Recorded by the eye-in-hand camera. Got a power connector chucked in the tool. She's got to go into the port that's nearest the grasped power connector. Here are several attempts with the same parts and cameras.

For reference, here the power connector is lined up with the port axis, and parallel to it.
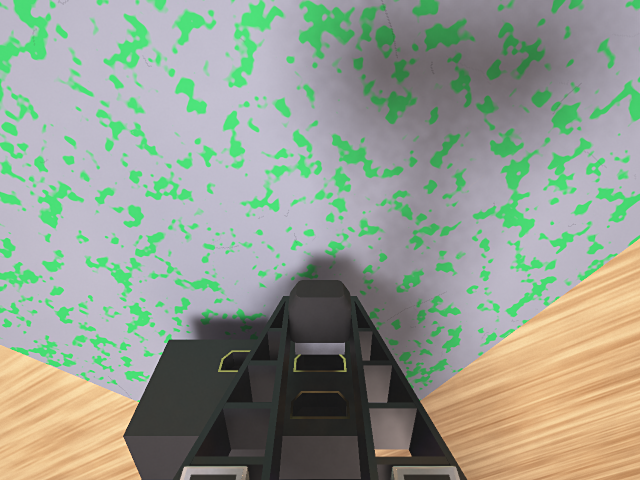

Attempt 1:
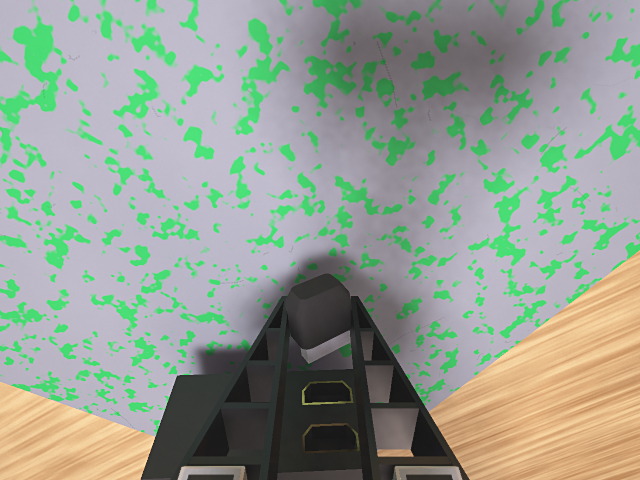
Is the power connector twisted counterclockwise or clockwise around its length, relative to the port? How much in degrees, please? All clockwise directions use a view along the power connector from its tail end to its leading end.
28° counterclockwise
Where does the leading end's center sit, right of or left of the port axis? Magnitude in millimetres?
1.7 mm left
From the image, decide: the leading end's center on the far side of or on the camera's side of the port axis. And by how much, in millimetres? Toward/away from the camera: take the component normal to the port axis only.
2.0 mm to the far side
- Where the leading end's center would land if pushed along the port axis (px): (323, 388)
